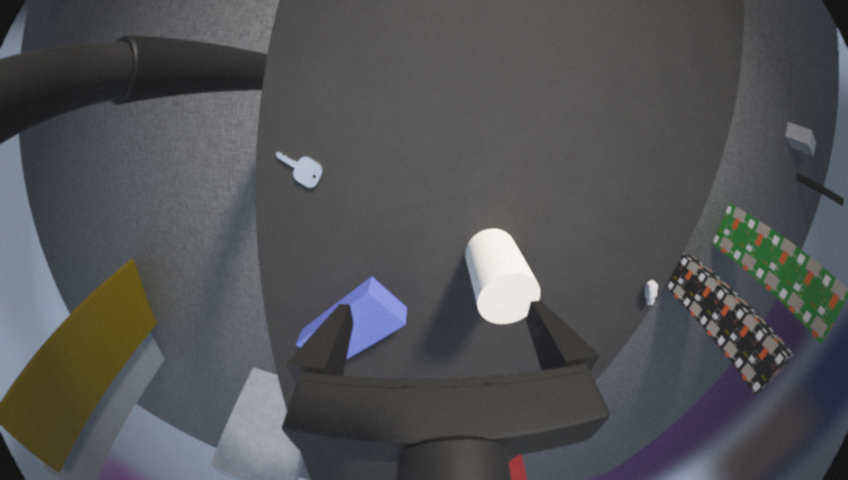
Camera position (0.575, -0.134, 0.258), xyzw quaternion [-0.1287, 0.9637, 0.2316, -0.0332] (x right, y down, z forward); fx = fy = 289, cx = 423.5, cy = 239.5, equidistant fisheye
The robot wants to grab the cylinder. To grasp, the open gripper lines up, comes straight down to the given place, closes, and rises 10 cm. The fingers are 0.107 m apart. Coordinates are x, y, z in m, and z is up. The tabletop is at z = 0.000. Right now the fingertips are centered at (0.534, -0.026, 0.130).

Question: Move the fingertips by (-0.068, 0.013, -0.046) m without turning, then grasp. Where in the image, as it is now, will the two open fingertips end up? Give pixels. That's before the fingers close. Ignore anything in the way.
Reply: (448, 304) and (571, 297)

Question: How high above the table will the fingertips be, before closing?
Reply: 0.084 m

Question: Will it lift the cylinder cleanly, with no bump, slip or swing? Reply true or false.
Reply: false

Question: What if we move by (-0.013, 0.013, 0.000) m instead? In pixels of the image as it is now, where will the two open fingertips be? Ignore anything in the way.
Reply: (370, 332) and (536, 327)

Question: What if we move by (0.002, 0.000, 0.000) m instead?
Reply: (349, 312) and (525, 309)

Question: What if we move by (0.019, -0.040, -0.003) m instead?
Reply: (328, 247) and (528, 245)

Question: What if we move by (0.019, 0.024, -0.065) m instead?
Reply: (341, 277) and (472, 276)
